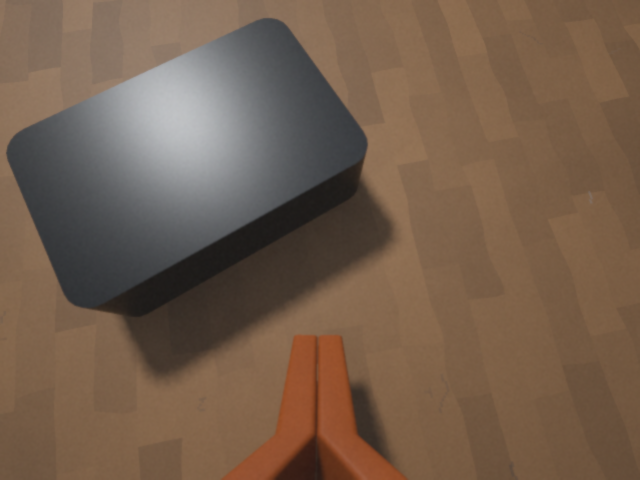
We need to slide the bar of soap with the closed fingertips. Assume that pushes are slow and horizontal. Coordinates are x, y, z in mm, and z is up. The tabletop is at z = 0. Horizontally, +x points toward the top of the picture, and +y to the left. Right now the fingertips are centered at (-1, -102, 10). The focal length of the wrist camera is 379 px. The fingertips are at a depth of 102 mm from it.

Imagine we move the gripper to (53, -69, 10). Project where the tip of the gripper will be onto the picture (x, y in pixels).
(212, 181)

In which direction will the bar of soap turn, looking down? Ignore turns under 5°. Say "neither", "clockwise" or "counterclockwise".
neither
